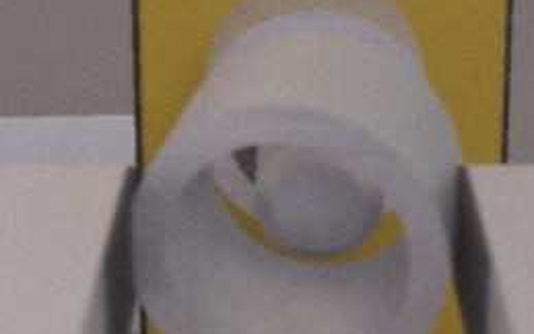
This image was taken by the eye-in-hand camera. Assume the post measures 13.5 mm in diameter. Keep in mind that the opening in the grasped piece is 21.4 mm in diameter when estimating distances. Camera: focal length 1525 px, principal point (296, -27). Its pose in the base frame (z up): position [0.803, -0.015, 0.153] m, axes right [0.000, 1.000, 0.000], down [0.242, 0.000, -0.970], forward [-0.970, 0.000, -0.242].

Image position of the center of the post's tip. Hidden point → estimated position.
(319, 207)
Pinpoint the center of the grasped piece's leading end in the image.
(319, 166)
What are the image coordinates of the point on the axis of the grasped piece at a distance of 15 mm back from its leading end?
(294, 235)
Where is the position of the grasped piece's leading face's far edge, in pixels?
(325, 295)
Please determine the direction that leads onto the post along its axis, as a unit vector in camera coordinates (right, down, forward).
[0.00, -0.24, 0.97]
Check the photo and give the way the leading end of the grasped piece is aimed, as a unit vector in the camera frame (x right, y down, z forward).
[0.16, -0.29, 0.94]
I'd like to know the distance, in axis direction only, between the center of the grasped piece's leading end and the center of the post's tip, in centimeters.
0.50 cm
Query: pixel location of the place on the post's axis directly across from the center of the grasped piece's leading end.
(320, 227)
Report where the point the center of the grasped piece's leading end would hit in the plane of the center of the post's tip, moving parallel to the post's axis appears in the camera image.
(318, 148)
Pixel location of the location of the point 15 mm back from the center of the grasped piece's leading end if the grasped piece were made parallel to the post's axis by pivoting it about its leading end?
(321, 228)
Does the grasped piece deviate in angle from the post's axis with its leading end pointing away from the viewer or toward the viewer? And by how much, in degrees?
Toward, 2.5°
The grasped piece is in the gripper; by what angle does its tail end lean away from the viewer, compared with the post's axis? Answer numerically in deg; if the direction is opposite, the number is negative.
2.5
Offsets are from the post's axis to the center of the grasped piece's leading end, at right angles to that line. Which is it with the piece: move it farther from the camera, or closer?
Move it farther from the camera, 6.4 mm.
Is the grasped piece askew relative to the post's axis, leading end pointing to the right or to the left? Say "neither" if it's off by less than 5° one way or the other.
Right
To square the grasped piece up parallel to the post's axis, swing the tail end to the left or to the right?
Right
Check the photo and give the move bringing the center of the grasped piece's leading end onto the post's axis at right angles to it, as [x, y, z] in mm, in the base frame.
[0.0, 0.2, -6.4]
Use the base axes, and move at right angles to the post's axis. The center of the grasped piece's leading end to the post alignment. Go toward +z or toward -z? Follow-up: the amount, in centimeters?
-z, 0.64 cm
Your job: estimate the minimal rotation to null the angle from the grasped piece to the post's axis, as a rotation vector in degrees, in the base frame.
[0, -3, 9]
